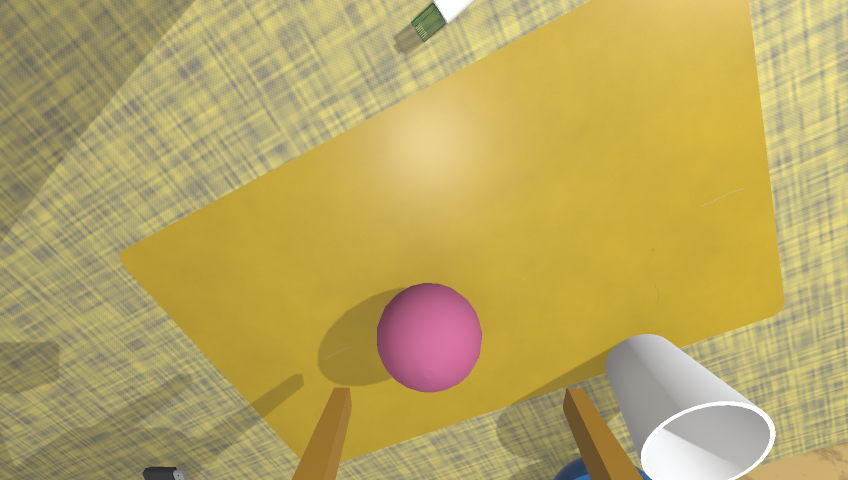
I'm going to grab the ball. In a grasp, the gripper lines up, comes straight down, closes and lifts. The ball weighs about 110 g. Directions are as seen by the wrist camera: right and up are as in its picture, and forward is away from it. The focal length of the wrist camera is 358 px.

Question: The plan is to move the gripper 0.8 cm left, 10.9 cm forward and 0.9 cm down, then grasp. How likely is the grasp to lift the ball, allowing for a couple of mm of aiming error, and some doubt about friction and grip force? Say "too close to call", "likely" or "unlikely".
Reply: likely

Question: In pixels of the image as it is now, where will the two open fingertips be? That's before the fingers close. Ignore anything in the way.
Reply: (372, 337) and (487, 337)

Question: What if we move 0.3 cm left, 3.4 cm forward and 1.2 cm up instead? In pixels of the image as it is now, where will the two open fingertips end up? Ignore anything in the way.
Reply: (360, 337) and (528, 337)

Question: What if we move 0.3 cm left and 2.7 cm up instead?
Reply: (343, 319) and (557, 320)

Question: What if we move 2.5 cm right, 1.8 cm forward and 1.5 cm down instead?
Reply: (422, 415) and (610, 416)

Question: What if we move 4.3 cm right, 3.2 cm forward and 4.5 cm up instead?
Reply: (461, 262) and (633, 262)

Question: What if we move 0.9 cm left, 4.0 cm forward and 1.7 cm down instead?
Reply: (348, 396) and (510, 397)

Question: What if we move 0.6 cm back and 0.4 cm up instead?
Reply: (346, 392) and (571, 393)

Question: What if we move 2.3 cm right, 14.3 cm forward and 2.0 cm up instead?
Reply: (419, 286) and (520, 286)
